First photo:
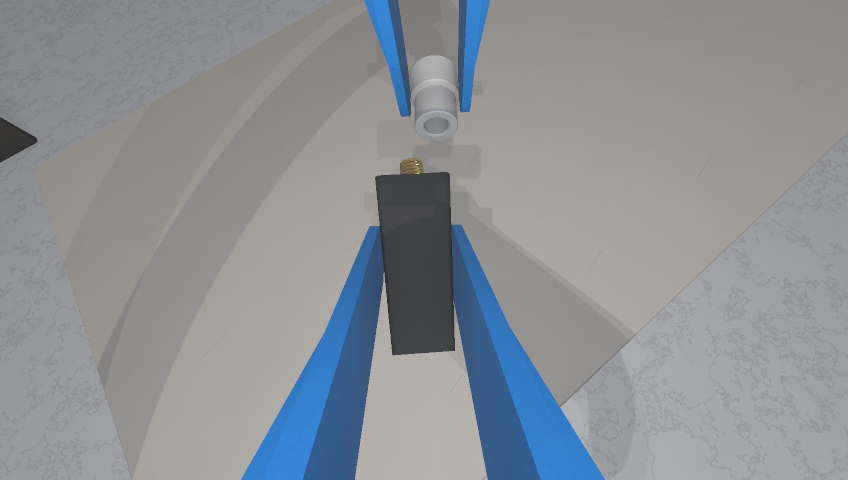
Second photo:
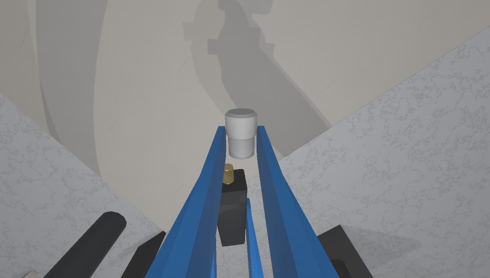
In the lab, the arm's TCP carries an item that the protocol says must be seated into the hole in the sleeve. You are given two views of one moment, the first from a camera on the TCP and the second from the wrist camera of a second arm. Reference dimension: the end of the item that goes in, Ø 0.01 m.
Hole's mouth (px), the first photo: (436, 127)
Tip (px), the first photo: (411, 163)
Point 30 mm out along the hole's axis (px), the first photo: (439, 189)
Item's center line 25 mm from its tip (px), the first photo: (414, 218)
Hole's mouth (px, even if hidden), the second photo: (241, 153)
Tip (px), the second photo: (226, 166)
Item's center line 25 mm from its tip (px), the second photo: (229, 192)
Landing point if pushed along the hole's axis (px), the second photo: (226, 150)
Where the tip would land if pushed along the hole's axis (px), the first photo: (410, 137)

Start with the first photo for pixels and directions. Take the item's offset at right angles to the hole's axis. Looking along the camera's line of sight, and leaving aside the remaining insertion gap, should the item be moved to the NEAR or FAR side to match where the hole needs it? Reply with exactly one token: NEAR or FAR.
NEAR

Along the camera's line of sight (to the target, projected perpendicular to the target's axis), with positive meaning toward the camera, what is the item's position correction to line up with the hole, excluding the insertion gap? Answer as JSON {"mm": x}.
{"mm": 6.1}

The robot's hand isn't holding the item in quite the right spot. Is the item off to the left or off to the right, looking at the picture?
It's off to the left.

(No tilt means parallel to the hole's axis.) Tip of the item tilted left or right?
Left

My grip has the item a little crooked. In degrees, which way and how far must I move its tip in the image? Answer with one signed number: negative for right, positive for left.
-2°
